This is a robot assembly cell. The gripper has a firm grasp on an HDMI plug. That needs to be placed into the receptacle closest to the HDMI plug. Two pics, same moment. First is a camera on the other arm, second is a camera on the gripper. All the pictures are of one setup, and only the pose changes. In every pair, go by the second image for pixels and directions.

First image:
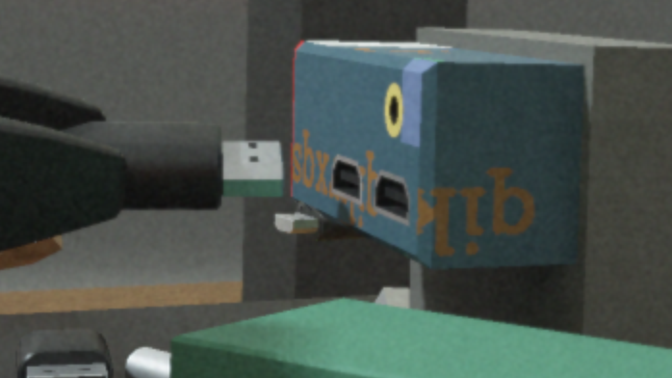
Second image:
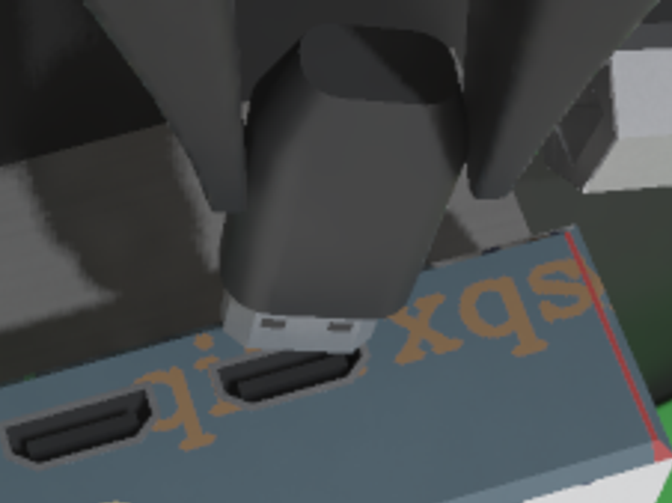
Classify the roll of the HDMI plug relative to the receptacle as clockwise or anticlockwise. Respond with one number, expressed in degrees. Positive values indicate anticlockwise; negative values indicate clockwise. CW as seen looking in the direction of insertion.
-13
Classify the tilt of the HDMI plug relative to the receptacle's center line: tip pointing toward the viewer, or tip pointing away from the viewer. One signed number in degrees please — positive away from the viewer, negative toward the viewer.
-4
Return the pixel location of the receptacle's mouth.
(292, 370)
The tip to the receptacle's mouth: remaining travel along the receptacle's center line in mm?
10.3 mm

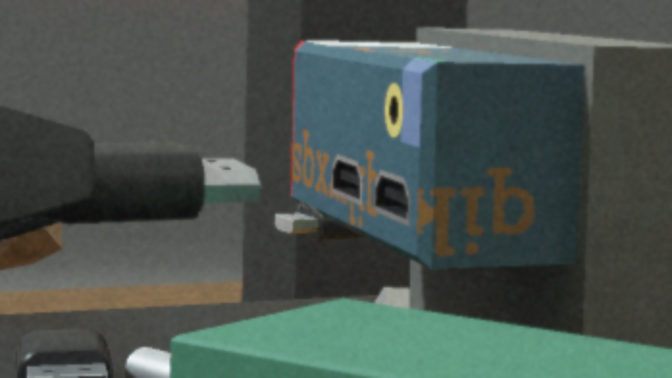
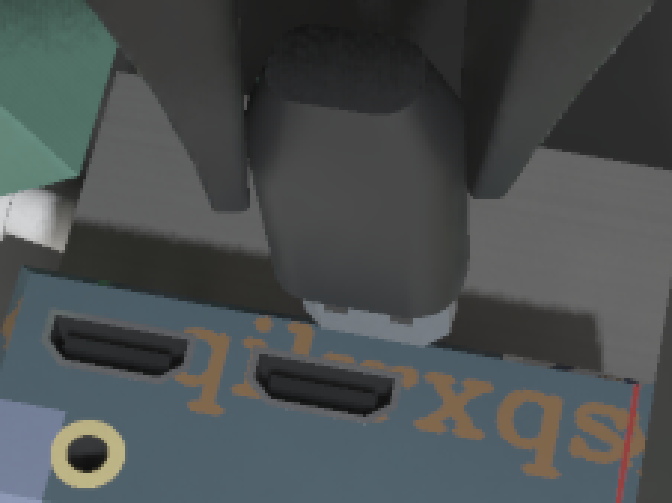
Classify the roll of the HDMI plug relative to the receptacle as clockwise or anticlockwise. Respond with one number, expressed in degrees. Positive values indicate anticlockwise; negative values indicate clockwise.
-4
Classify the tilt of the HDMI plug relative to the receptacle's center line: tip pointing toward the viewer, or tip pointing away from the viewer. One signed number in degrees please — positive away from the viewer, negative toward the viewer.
-1
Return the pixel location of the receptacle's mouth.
(322, 386)
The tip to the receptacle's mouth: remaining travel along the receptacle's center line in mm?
14.6 mm

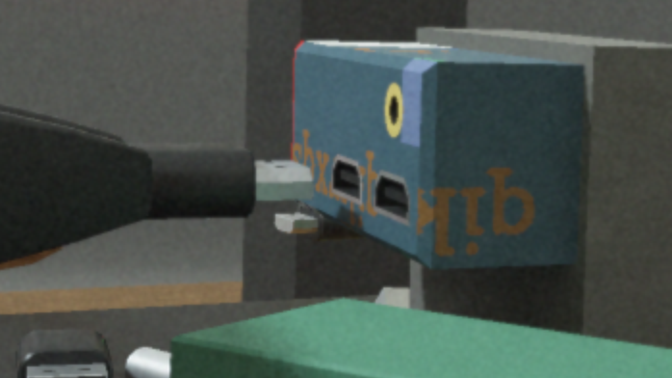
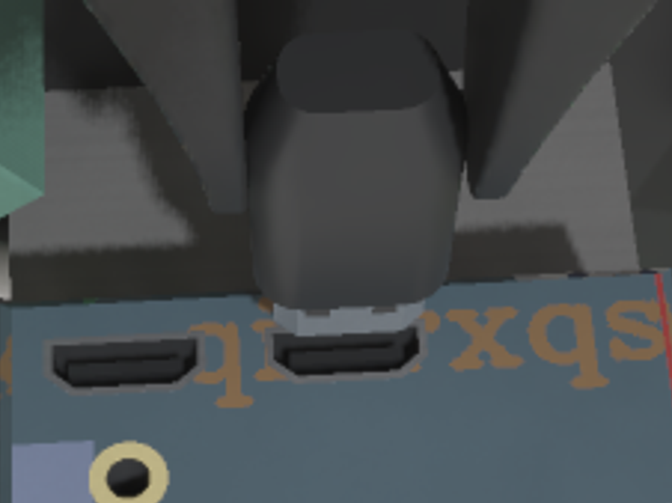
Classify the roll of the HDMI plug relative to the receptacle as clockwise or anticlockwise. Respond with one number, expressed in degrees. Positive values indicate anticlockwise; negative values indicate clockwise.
0
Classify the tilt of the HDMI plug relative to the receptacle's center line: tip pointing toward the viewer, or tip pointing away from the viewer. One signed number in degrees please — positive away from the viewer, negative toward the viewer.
0
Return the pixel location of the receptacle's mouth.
(346, 351)
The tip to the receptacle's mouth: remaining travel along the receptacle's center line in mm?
7.1 mm

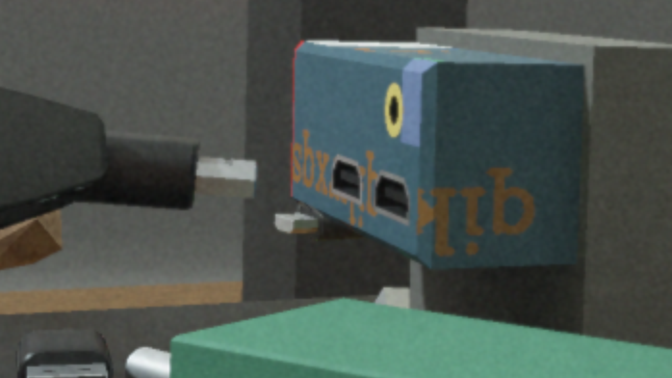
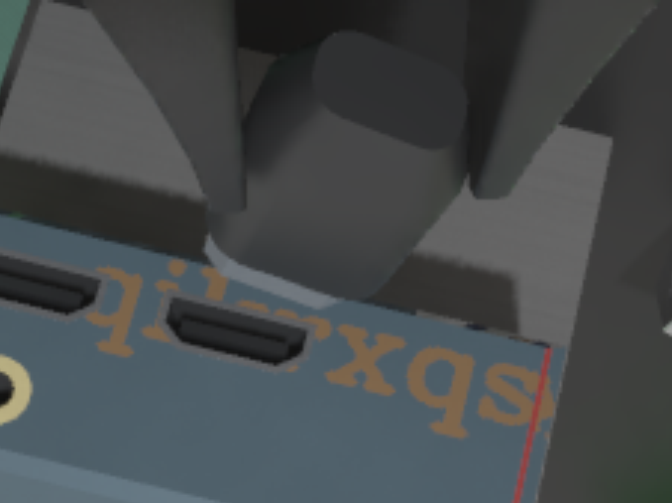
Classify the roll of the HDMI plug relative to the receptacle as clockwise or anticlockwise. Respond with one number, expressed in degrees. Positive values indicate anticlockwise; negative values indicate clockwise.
+1
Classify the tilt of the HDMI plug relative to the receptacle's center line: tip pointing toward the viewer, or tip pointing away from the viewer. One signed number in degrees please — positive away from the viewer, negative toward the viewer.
+7
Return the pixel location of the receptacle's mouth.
(234, 333)
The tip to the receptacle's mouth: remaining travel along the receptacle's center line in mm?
13.3 mm
